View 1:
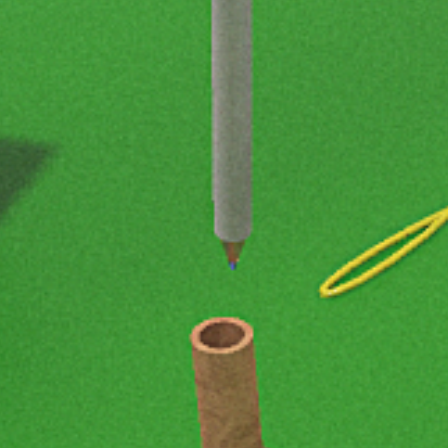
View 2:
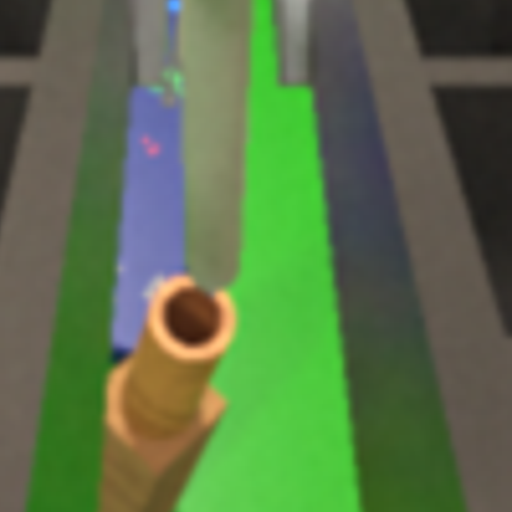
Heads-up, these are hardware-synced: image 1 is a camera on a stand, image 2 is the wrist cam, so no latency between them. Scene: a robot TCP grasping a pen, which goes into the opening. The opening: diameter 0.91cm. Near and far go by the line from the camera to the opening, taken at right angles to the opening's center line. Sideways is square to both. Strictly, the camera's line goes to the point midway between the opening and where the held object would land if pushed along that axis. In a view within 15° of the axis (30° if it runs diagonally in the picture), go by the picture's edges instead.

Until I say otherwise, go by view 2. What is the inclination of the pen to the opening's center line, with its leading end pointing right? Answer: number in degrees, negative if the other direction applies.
8
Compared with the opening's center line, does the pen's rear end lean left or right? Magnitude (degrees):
left, 8°
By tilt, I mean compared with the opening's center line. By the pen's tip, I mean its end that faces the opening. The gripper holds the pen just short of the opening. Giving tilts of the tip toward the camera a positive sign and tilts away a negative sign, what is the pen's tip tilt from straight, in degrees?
-7°
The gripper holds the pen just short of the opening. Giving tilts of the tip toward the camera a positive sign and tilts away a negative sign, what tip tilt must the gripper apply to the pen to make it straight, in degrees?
+7°
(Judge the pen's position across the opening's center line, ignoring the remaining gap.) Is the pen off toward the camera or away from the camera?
toward the camera
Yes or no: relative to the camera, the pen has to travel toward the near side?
No
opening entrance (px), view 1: [221, 335]
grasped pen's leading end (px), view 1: [233, 268]
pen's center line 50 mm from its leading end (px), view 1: [232, 70]
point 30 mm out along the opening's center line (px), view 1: [209, 209]
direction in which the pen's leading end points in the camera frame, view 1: [-0.12, 0.69, 0.71]
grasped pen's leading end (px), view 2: [213, 294]
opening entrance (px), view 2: [192, 316]
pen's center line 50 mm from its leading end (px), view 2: [214, 129]
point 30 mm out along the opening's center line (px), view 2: [230, 222]
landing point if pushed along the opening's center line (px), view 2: [193, 339]
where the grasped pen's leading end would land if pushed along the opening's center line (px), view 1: [238, 332]
